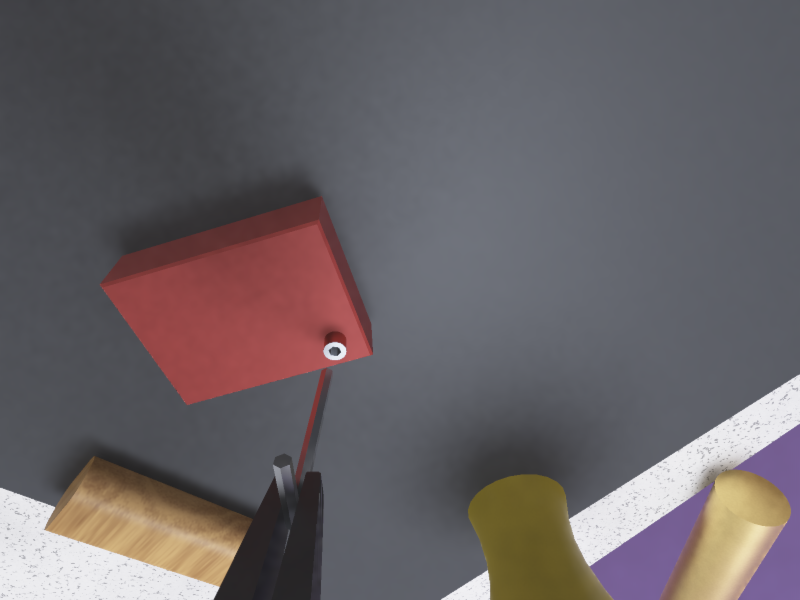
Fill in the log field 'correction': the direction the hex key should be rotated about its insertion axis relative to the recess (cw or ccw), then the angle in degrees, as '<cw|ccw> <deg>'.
ccw 14.6

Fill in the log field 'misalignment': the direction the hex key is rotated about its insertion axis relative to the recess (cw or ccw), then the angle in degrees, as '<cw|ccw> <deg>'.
cw 14.6

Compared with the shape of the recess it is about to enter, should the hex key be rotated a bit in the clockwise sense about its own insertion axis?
No

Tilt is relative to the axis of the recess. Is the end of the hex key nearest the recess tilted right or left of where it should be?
right

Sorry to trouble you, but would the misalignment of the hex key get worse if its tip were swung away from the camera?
Yes

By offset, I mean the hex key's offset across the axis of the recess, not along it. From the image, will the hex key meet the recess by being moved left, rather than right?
No

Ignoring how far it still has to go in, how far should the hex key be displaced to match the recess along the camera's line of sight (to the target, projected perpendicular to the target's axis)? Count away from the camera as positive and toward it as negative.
-2 mm

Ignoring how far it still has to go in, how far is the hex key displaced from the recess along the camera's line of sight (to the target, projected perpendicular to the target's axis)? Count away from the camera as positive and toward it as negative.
+2 mm

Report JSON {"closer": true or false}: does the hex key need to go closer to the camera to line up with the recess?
{"closer": true}
